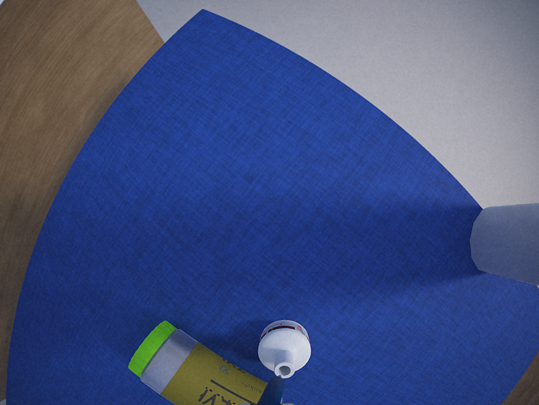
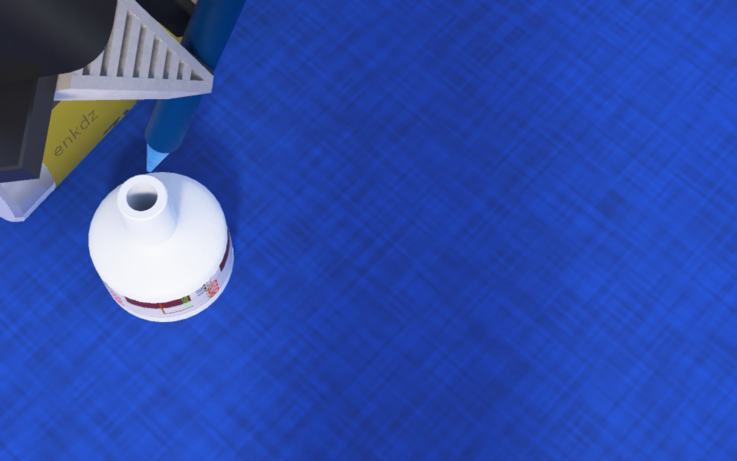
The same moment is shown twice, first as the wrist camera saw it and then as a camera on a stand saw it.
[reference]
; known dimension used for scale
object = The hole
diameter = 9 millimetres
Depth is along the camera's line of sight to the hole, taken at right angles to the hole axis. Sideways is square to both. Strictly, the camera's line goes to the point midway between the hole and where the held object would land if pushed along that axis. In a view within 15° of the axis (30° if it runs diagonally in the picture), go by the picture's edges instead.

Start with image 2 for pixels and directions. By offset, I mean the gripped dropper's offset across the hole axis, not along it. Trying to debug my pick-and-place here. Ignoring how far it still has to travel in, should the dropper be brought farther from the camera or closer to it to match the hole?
Closer
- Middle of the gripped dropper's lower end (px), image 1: (279, 376)
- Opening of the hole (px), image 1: (284, 370)
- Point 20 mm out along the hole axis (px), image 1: (284, 387)
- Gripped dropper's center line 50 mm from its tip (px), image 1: (269, 401)
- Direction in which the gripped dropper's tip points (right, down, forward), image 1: [0.13, 0.41, 0.90]
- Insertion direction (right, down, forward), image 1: [0.06, 0.07, 1.00]
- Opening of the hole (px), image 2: (141, 196)
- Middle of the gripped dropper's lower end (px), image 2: (149, 169)
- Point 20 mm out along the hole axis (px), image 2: (128, 165)
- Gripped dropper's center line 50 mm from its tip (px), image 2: (189, 75)
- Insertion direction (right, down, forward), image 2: [0.01, 0.39, 0.92]
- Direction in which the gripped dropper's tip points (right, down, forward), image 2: [-0.34, 0.41, 0.84]
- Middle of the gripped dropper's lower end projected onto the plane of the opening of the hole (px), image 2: (156, 188)
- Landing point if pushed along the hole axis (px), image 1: (280, 366)
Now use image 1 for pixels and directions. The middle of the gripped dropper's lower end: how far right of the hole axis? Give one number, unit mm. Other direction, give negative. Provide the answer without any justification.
-3.0
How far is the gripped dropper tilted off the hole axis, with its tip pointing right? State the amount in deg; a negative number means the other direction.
4
